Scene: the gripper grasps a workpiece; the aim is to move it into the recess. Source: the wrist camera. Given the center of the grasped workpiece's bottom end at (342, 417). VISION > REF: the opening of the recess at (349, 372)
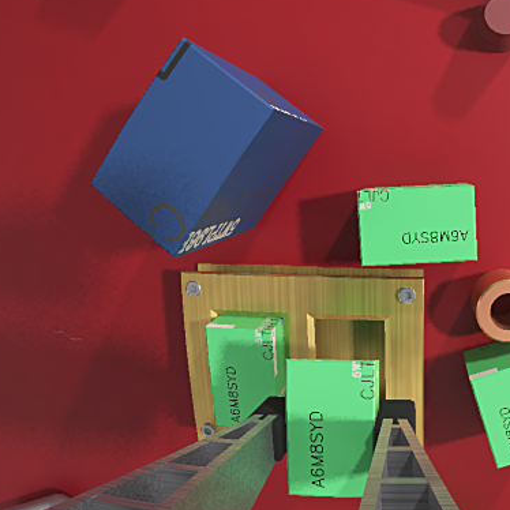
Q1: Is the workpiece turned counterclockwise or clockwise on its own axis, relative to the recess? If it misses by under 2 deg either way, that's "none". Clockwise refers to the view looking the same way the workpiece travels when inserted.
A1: none
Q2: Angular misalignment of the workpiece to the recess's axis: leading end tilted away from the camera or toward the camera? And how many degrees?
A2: Away, 19 deg
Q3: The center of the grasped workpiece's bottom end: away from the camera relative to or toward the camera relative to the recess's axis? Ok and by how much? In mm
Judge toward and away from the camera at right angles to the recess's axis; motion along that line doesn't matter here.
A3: Away, 6 mm
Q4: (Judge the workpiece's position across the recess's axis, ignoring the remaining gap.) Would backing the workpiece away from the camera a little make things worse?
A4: Yes
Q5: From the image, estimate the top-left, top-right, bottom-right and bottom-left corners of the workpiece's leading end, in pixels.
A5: (306, 360), (377, 361), (379, 472), (308, 471)
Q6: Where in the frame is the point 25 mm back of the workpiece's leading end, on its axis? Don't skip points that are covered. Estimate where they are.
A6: (331, 427)
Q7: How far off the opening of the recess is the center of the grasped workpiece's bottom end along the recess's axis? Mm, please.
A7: 23 mm
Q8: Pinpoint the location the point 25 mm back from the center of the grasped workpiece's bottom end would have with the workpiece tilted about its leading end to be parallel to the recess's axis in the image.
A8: (330, 457)
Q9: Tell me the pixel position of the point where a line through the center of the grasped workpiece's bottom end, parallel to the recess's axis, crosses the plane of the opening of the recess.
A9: (350, 388)
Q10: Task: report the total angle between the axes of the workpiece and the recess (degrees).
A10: 19 deg
